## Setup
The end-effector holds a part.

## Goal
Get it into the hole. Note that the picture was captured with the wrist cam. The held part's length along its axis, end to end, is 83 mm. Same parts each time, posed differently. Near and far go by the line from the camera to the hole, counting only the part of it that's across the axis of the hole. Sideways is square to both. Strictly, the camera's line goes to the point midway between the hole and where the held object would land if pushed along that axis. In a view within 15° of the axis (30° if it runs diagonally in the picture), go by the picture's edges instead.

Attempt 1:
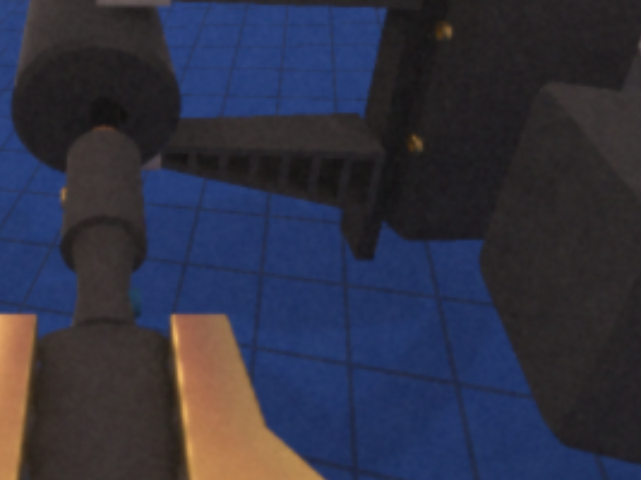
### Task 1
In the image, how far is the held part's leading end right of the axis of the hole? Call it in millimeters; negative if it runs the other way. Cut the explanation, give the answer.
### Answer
-1.5
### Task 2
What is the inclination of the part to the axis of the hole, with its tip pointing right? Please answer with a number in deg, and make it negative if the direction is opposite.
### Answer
2
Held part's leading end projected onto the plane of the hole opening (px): [103, 105]

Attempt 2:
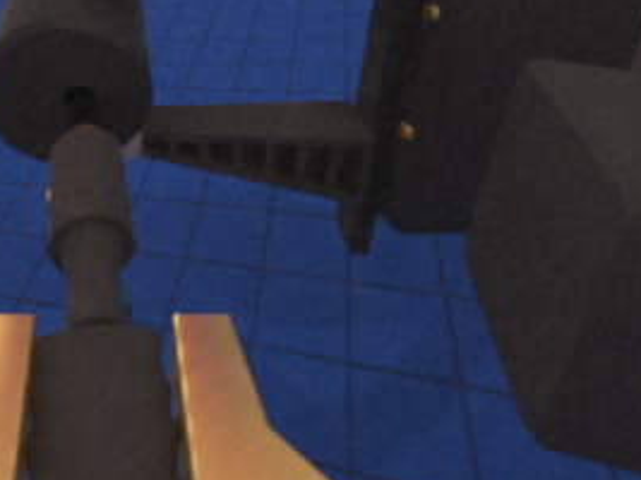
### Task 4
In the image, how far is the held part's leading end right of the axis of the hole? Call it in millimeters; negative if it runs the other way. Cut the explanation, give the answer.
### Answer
1.2
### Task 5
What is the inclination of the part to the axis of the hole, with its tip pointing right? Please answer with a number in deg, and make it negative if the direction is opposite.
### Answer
-4
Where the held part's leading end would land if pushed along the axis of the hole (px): [84, 106]

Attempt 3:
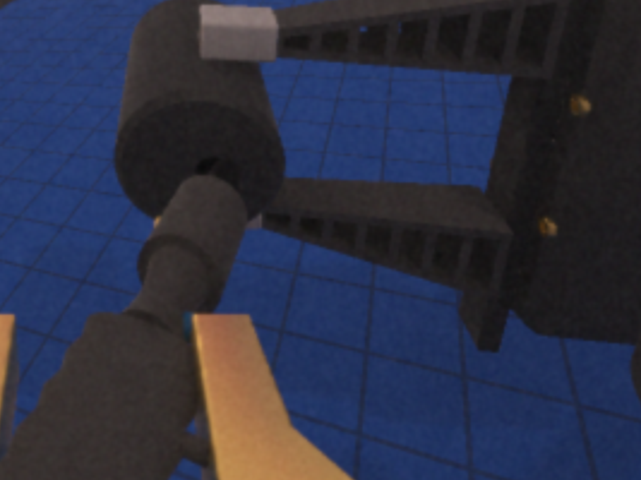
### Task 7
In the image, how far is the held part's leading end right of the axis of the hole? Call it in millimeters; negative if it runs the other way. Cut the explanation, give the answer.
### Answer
3.4
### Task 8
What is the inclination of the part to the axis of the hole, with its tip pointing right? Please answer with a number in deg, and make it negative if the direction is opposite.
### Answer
16
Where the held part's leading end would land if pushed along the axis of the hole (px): [226, 162]

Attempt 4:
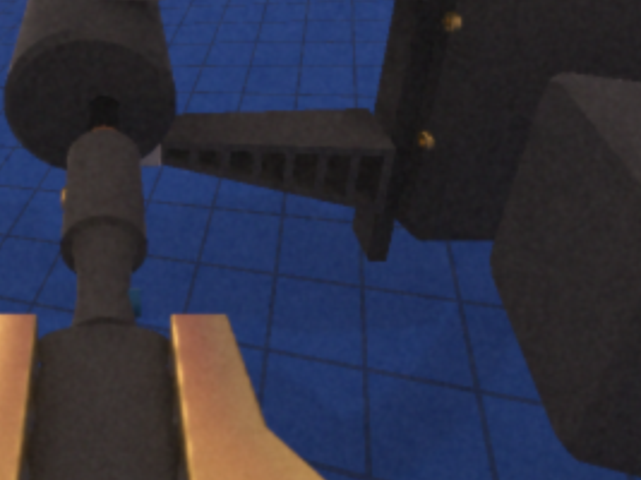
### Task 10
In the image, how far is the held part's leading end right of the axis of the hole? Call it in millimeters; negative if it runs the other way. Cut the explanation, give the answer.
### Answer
0.0
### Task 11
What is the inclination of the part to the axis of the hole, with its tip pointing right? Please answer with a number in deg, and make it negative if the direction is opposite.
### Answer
0
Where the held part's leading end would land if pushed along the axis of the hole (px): [103, 110]

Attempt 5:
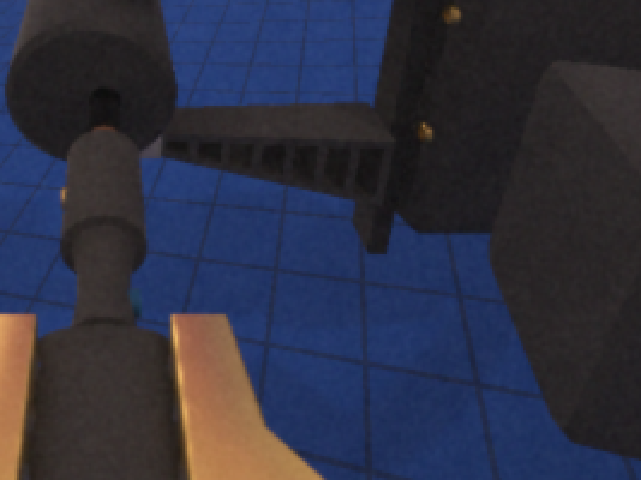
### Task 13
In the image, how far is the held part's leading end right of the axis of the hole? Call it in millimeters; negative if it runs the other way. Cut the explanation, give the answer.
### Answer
-0.3
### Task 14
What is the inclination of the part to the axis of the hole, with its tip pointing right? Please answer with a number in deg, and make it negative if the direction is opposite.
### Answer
0
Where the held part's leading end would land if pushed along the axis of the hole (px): [103, 105]

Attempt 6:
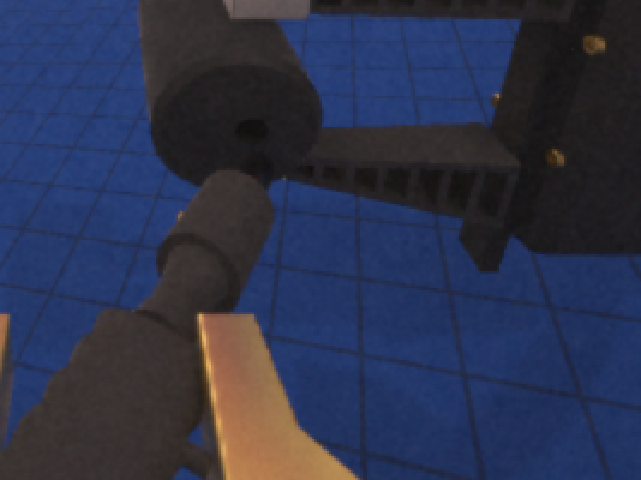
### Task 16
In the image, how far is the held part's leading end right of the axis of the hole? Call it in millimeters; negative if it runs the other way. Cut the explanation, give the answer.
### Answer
-1.0
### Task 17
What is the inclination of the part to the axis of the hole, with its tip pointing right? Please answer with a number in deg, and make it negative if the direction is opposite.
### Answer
24
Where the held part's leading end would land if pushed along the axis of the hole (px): [250, 142]

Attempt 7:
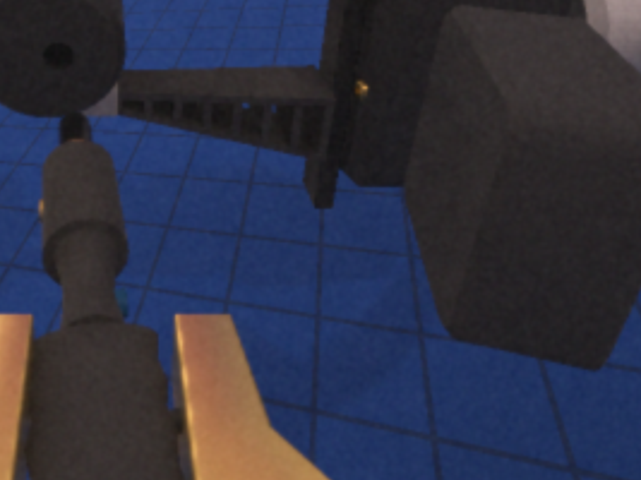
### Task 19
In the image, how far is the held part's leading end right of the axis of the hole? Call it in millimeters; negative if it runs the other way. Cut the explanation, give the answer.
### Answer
5.6
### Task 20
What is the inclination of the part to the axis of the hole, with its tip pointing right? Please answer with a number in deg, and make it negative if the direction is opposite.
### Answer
-5
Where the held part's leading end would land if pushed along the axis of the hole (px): [77, 88]

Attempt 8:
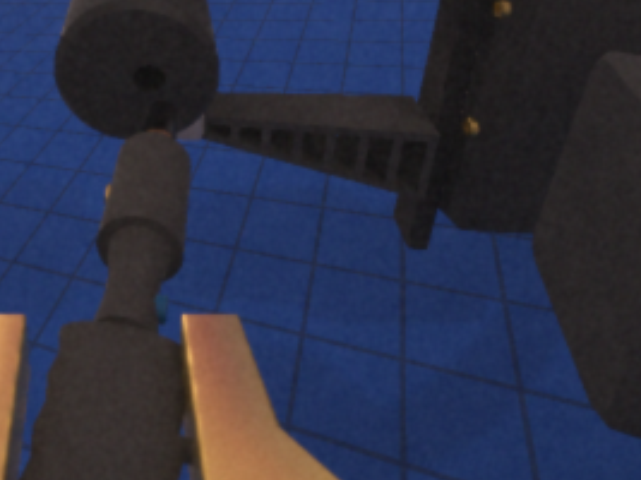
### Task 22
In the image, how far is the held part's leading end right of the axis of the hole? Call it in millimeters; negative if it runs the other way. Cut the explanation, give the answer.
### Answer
3.1
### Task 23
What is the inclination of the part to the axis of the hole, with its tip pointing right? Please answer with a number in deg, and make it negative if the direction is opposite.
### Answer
7
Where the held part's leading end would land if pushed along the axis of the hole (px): [162, 91]
